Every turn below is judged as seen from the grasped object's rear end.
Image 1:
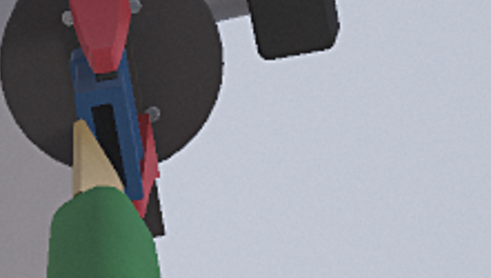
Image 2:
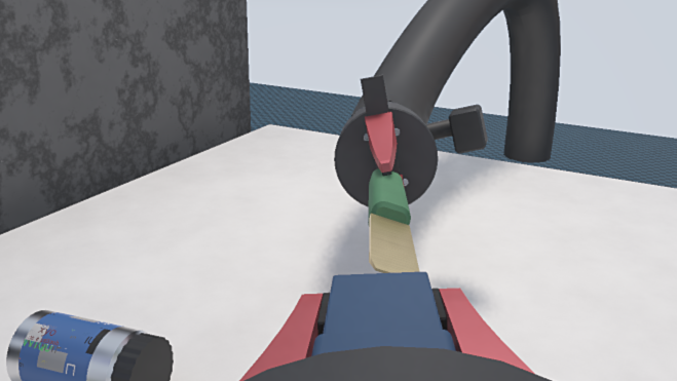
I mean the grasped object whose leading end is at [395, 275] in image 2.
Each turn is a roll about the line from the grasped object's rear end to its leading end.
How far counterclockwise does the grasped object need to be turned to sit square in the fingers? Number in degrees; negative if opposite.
-28
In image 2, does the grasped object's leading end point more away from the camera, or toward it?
toward
